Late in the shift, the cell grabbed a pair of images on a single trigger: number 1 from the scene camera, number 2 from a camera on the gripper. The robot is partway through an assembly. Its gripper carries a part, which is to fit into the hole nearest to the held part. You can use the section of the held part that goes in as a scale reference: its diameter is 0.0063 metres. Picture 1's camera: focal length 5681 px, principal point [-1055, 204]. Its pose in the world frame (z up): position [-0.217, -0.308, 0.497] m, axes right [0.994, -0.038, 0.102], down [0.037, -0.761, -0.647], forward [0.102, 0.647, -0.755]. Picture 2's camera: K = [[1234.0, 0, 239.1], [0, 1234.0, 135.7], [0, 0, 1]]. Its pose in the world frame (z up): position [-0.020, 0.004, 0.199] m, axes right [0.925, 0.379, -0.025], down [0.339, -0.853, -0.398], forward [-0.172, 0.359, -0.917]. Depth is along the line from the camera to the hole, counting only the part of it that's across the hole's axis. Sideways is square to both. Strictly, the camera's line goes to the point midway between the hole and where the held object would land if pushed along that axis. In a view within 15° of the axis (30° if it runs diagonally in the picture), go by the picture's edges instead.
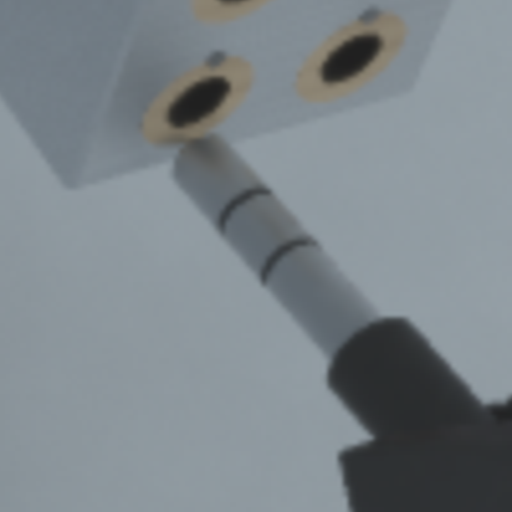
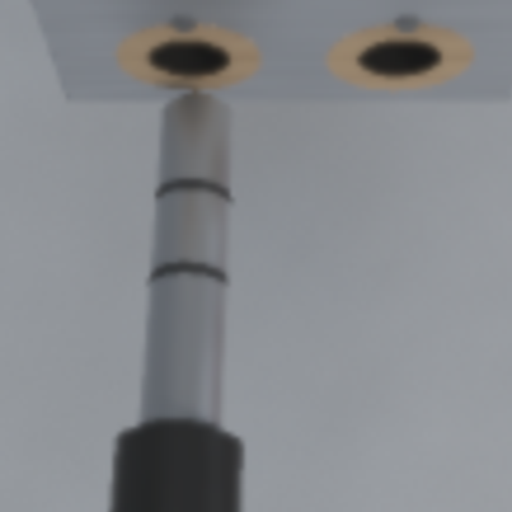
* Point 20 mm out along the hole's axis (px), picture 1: [310, 254]
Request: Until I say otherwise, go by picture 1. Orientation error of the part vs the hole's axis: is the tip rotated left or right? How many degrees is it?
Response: 4 deg left
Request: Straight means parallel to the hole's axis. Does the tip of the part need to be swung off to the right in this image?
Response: Yes.
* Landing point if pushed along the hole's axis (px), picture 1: [185, 141]
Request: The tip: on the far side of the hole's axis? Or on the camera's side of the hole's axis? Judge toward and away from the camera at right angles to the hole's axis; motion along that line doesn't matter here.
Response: Far side
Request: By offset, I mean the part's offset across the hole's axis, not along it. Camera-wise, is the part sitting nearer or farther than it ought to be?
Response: farther
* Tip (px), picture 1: [194, 153]
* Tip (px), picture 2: [198, 106]
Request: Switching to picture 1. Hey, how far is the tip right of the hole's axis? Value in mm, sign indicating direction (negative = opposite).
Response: -3
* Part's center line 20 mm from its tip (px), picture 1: [310, 287]
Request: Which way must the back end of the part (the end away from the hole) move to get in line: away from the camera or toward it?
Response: Away from the camera
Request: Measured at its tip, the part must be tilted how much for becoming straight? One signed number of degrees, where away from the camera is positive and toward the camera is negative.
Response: -7°
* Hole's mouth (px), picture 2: [189, 58]
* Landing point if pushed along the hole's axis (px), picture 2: [199, 89]
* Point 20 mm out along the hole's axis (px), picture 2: [181, 289]
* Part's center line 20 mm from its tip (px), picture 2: [186, 319]
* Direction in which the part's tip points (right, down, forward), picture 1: [-0.40, -0.63, 0.67]
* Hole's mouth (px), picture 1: [197, 101]
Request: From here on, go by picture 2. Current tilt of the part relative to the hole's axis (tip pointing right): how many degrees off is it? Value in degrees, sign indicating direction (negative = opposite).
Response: 1
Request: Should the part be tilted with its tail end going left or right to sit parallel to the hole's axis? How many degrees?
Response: 1 deg right
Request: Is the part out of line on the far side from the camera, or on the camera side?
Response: On the far side from the camera, 6 mm.
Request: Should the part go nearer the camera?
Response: Yes
